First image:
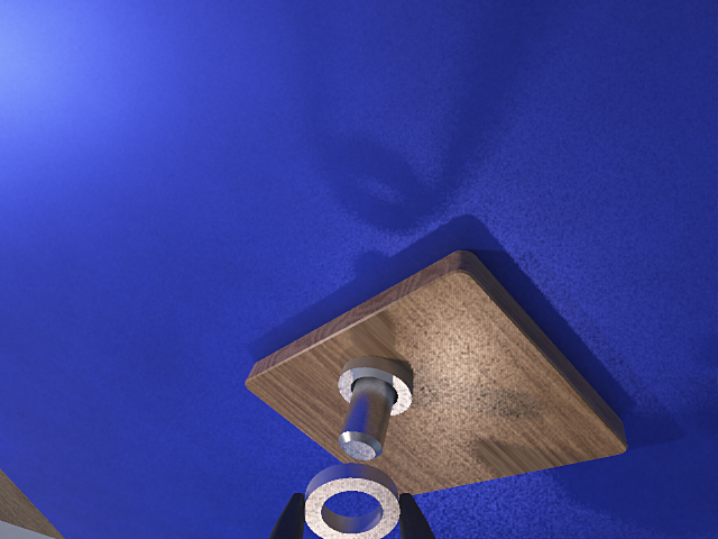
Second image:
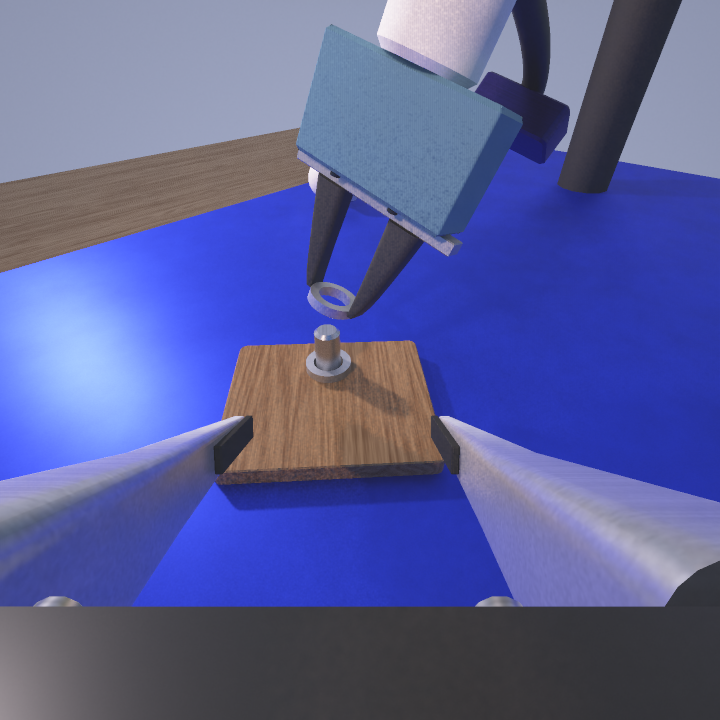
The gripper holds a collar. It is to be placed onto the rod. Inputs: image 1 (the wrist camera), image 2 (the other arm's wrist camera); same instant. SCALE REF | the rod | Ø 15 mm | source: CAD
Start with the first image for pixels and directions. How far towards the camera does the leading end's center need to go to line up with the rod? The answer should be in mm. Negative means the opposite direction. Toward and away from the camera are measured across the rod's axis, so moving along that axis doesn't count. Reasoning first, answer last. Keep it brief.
The first image: leading end at (352, 496), rod at (358, 450)
The second image: leading end at (331, 304), rod at (326, 329)
Let g be the gap along the axis, d the offset away from the first image's camera, and s the offset to the right in the first image
s ≈ 1.5 mm
In the first image it looks 12.6 mm out along the axis: 0.88 g + 0.48 d = 12.6
In the second image it looks 3.4 mm across the axis (right is positive): -0.8 d + 0.59 s = 3.4
Solving: g = 16.0 mm, d = -3.1 mm
Final answer: -3.1

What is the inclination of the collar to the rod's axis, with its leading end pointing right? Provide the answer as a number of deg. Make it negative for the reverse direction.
-12

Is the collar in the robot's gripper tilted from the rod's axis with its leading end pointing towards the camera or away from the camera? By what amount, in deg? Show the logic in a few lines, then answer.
If it were straight, the collar would be seen about 66° from end-on
It's seen about 50° from end-on
Its tail end leans 66 - 50 = 16° towards the camera, so its leading end points away from the camera
Final answer: away, 16°

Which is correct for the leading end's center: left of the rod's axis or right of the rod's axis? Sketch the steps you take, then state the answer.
Leading end at (352, 496), rod at (358, 450)
Gap along the axis ≈ 16.1 mm
Pushed straight on, it lands at (364, 447)
Its miss has a component of 4.8 px right
Scale that way ≈ 3.12 px/mm
Offset = 4.8 / 3.12 = 1.5 mm
Final answer: right

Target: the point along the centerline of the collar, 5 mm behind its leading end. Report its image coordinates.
(352, 511)

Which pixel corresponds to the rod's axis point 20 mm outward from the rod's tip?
(342, 512)

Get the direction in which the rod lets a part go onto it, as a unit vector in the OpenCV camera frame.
[0.25, -0.61, 0.75]

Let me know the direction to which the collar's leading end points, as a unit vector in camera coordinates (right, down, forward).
[0.00, -0.41, 0.91]

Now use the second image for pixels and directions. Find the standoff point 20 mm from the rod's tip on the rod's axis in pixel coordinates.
(325, 299)

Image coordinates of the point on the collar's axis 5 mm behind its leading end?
(334, 297)

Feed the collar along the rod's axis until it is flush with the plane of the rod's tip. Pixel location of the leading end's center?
(332, 328)
